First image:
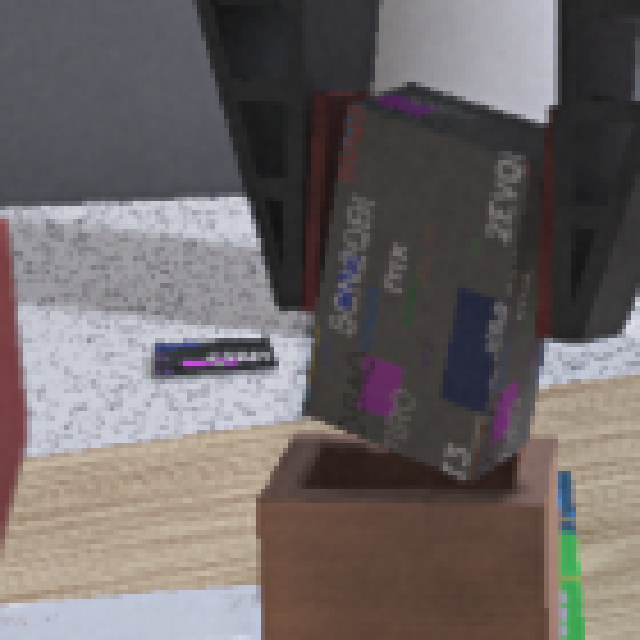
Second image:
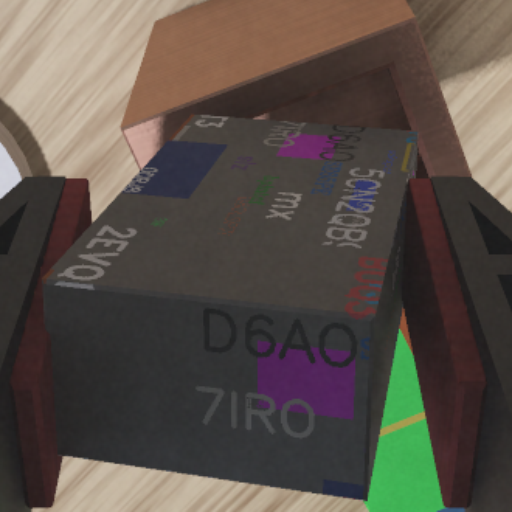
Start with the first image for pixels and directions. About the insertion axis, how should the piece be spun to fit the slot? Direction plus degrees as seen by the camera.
CCW 22°

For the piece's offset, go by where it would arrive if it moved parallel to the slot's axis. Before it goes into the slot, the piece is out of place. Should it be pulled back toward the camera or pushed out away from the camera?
Pushed out

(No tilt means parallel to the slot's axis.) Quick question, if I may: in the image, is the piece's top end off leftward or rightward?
It is off 10° rightward.

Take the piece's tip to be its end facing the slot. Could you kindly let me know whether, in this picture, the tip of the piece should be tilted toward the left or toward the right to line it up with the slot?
The tip should be tilted toward the right.

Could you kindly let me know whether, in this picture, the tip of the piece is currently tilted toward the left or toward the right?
The tip is tilted toward the left.

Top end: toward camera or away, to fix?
away

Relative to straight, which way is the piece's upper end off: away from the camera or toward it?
Its upper end is off toward the camera.
